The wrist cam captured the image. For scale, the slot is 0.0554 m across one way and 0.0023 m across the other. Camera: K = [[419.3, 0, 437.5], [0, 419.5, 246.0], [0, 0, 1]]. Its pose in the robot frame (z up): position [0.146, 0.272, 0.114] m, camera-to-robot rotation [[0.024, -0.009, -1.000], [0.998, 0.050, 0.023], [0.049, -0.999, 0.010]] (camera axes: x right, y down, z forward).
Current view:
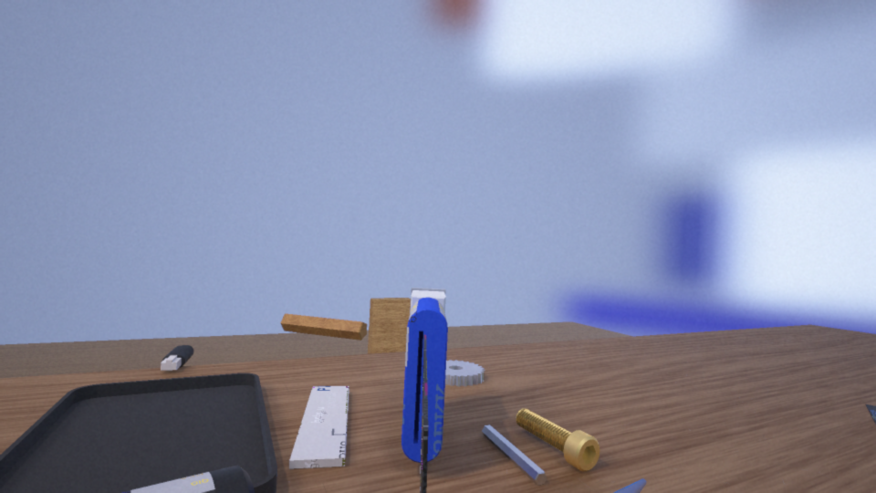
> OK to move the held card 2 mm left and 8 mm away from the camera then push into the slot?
Yes. It's already straight, so go ahead.
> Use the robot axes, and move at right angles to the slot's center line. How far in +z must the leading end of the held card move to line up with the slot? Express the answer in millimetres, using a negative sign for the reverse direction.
-8
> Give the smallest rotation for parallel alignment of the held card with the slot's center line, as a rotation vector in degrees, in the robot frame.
[0, 0, 0]
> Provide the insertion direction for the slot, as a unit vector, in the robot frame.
[-1.00, 0.00, 0.00]
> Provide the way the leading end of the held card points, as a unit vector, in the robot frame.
[-1.00, -0.01, 0.00]
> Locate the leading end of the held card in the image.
[423, 404]
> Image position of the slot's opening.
[418, 387]
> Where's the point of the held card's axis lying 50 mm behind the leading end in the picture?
[422, 473]
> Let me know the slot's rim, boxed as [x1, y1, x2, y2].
[413, 331, 423, 443]
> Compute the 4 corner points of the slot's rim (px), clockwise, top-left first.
[418, 331], [423, 331], [417, 443], [413, 443]
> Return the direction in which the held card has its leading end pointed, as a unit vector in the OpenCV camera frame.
[-0.03, 0.01, 1.00]
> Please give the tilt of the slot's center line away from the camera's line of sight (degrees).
18°
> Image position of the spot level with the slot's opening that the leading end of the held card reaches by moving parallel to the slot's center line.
[424, 371]
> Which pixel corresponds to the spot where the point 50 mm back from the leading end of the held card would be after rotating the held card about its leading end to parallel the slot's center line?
[421, 473]
